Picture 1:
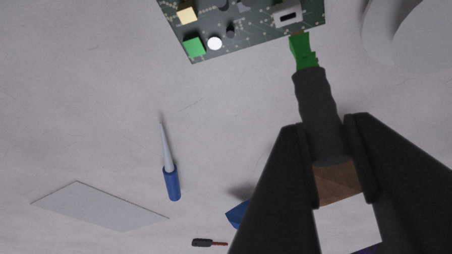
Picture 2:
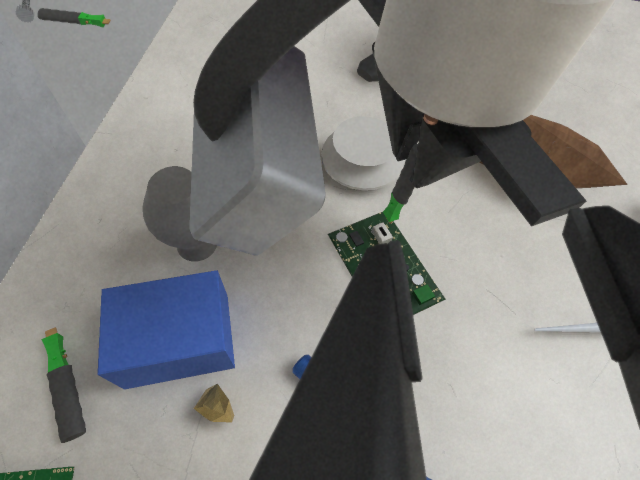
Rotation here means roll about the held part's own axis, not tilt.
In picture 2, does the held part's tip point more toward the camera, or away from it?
Away
